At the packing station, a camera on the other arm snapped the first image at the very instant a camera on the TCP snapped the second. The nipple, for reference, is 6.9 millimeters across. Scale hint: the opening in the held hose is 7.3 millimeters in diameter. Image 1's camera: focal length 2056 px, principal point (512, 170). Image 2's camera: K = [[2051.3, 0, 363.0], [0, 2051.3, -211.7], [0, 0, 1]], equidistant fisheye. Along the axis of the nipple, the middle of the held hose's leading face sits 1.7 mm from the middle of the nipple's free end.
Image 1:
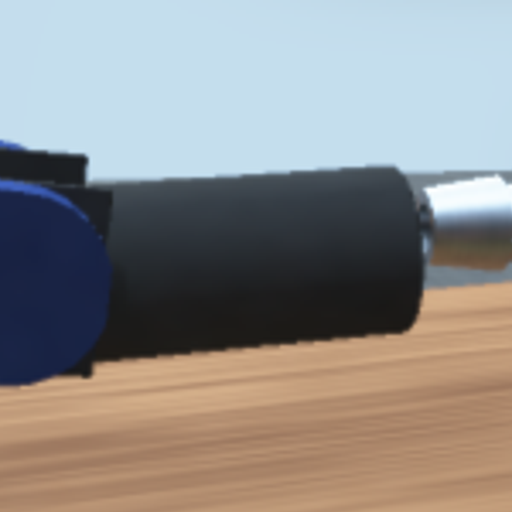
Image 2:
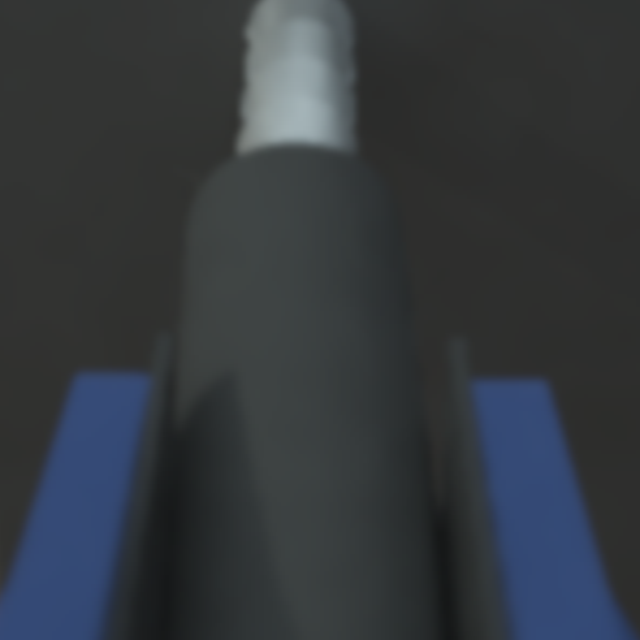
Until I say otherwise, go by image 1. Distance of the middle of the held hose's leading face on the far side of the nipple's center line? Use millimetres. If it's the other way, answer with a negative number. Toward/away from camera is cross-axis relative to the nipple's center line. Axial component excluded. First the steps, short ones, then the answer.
Image 1: leading end at (400, 248), nipple at (424, 226)
Image 2: leading end at (294, 233), nipple at (296, 194)
Let g be the gap along the axis, d the offset away from image 1's camera, and s the offset downward in image 1
s ≈ 1.5 mm
In image 1 it looks 1.8 mm out along the axis: 0.96 g + 0.27 d = 1.8
In image 2 it looks 0.0 mm across the axis (right is positive): -0.97 d + 0.23 s = 0.0
Solving: g = 1.8 mm, d = 0.4 mm
Final answer: 0.4
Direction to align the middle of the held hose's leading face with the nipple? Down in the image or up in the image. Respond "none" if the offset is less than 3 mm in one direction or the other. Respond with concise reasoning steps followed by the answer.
Leading end at (400, 248), nipple at (424, 226)
Gap along the axis ≈ 1.7 mm
Pushed straight on, it lands at (423, 247)
Its miss has a component of 20.9 px down in the image
Scale that way ≈ 14.09 px/mm
Offset = 20.9 / 14.09 = 1.5 mm
Final answer: none
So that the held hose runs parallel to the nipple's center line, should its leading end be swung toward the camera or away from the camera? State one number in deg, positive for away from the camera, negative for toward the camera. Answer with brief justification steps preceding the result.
If it were straight, the held hose would be seen about 75° from end-on
It's seen about 74° from end-on
Its tail end leans 75 - 74 = 1° toward the camera, so its leading end points away from the camera
Final answer: -1
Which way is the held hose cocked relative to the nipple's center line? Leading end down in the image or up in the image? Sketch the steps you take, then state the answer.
Leading end at (400, 248)
20 mm back along its center line: (116, 272)
If it were straight, that would be at (114, 260)
The difference has a component of 11.6 px down in the image
At about 14.79 px/mm, that's 11.6 / 14.79 = 0.8 mm
Its tail end leans asin(0.8 / 20) = 2° that way, so its leading end points up in the image
Final answer: Up
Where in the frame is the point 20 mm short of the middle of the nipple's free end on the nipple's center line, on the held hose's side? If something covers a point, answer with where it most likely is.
(140, 237)
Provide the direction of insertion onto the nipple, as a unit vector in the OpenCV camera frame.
[0.95, -0.03, 0.31]
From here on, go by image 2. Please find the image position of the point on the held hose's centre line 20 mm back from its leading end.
(301, 448)
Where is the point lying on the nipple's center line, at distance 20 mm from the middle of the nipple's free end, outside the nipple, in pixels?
(289, 389)
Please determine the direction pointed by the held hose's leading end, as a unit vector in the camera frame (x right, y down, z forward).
[-0.04, -0.31, 0.95]
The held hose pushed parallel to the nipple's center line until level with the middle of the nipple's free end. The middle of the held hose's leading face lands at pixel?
(295, 218)
